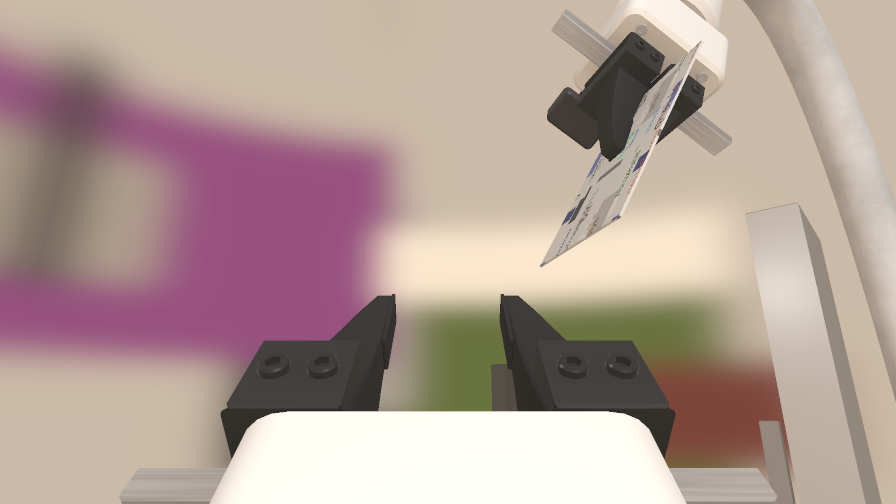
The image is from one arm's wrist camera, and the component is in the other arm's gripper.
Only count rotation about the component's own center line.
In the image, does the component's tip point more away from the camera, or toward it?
Toward
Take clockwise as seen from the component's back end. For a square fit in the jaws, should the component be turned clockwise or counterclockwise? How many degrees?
Counterclockwise, 3°
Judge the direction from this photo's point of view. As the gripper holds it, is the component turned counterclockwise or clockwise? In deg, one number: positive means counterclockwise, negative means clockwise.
+3
